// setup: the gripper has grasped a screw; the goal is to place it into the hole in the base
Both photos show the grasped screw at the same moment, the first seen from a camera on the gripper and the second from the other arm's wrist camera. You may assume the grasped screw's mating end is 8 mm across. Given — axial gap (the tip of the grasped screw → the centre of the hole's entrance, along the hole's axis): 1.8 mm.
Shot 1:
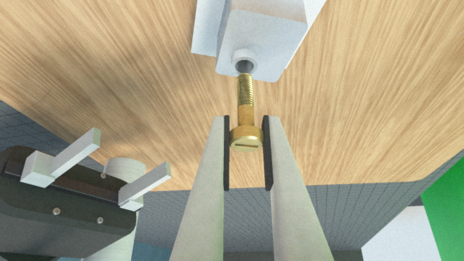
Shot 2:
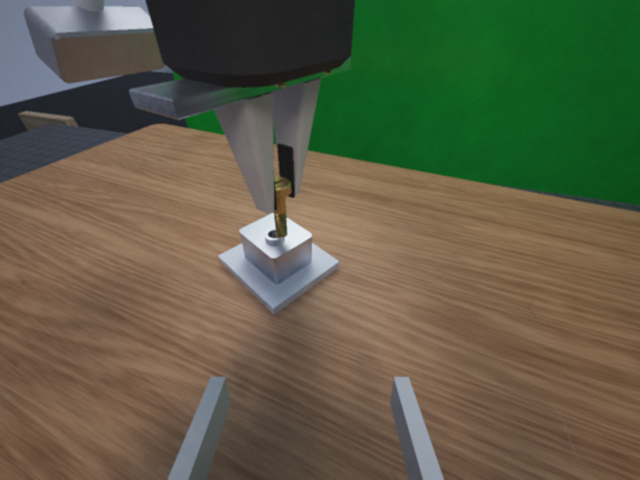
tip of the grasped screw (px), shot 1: (244, 77)
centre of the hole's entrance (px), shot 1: (244, 66)
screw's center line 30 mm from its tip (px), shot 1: (246, 130)
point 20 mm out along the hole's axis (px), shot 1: (244, 100)
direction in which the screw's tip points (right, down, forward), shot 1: [0.00, -0.87, 0.49]
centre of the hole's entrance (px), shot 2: (274, 233)
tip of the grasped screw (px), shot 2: (281, 234)
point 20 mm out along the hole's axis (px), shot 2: (271, 208)
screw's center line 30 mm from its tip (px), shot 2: (278, 194)
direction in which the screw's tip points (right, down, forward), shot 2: [-0.02, 0.77, 0.63]
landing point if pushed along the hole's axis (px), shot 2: (282, 236)
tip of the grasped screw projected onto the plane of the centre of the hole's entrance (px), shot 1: (244, 74)
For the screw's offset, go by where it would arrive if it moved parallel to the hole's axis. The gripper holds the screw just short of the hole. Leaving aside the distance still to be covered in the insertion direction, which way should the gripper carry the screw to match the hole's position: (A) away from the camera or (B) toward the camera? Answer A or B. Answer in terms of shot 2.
A
